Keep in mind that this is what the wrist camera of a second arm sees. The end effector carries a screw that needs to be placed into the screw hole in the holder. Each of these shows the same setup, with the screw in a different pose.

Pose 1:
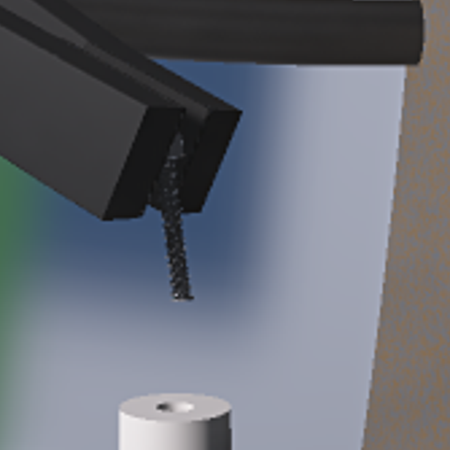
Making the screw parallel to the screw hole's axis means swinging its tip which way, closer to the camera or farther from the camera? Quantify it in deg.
farther, 6°
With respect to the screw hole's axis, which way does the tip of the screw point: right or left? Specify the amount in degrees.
right, 6°
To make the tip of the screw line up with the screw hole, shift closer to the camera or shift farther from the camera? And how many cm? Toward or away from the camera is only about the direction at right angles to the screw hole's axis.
farther, 0.01 cm
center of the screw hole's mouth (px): [175, 406]
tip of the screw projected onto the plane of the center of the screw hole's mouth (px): [183, 407]

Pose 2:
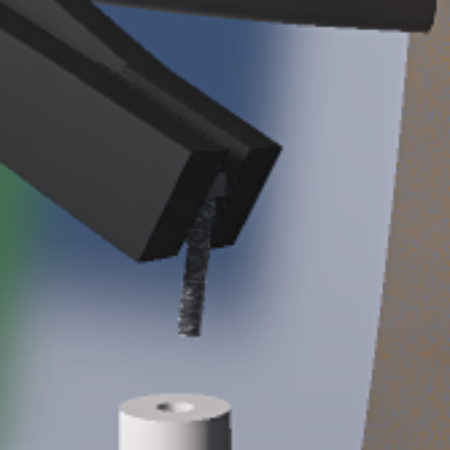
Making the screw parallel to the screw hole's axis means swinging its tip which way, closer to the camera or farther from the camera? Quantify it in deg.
closer, 5°
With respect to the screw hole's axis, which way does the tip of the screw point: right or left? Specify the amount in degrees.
left, 7°
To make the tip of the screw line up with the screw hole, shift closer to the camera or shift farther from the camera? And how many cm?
farther, 0.04 cm
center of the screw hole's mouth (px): [175, 406]
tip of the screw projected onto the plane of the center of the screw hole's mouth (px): [189, 407]

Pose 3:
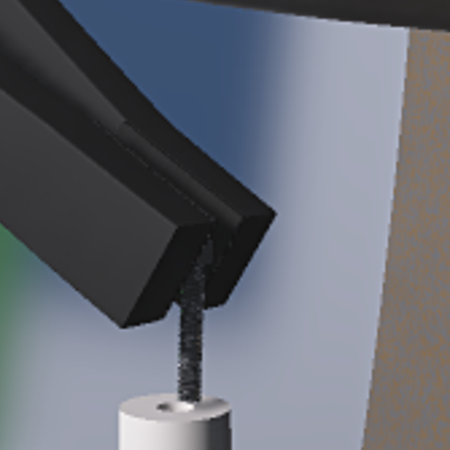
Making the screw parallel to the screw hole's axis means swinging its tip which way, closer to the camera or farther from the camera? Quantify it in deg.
closer, 2°
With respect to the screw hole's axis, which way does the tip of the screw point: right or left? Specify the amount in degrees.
left, 2°
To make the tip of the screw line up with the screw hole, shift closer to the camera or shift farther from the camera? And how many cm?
farther, 0.11 cm
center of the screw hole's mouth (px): [175, 406]
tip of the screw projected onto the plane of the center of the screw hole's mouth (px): [189, 409]

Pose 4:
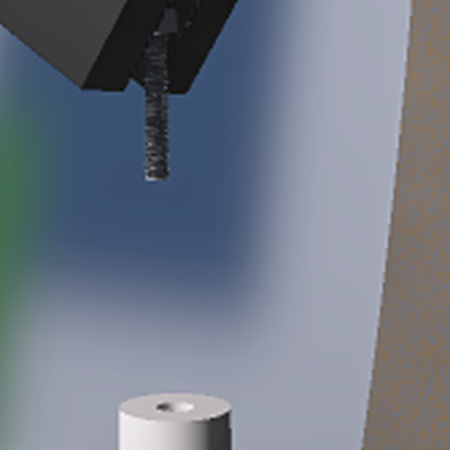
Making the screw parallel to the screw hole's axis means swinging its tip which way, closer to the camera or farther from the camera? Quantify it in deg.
closer, 10°
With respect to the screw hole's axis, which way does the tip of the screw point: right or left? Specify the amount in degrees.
0°
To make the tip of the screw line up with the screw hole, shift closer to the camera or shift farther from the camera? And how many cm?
farther, 0.12 cm
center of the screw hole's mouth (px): [175, 406]
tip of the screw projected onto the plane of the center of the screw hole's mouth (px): [159, 409]

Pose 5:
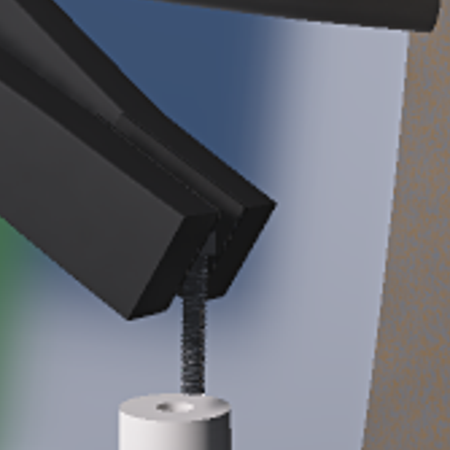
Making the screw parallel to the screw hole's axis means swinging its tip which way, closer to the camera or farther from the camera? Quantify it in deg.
closer, 1°
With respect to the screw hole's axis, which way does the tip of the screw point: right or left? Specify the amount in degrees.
left, 2°
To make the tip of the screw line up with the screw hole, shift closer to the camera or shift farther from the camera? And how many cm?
farther, 0.13 cm
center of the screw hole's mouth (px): [175, 406]
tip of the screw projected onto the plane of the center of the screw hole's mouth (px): [192, 409]

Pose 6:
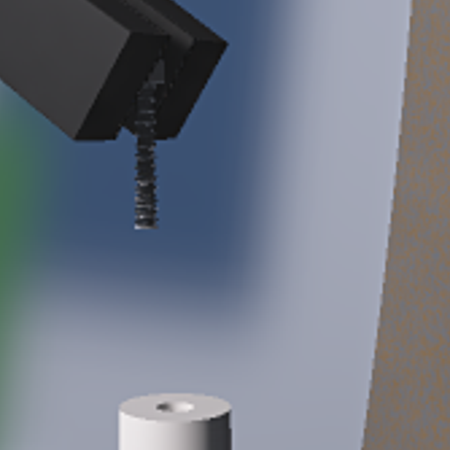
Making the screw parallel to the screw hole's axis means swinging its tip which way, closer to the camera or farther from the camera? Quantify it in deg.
0°
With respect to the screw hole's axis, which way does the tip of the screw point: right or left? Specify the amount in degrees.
0°
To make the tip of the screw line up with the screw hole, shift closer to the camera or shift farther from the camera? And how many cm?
closer, 0.03 cm
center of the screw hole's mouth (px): [175, 406]
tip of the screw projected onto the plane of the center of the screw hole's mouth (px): [148, 406]

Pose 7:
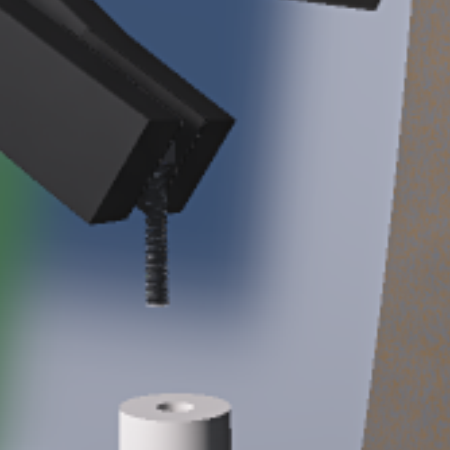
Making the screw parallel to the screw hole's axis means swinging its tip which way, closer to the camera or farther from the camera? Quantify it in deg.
0°
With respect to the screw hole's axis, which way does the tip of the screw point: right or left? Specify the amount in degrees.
0°
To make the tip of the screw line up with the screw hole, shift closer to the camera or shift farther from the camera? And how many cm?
closer, 0.10 cm
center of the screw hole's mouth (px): [175, 406]
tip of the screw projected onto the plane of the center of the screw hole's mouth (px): [158, 405]

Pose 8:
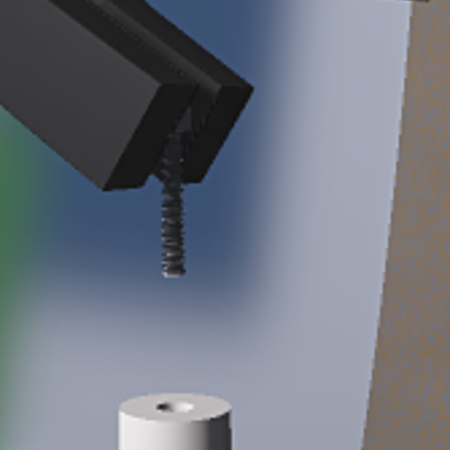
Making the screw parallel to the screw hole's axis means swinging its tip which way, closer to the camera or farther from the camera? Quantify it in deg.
0°
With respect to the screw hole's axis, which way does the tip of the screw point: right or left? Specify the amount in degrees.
0°
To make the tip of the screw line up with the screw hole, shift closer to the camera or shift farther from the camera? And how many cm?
0.00 cm
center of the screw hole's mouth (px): [175, 406]
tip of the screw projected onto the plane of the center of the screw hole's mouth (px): [175, 406]
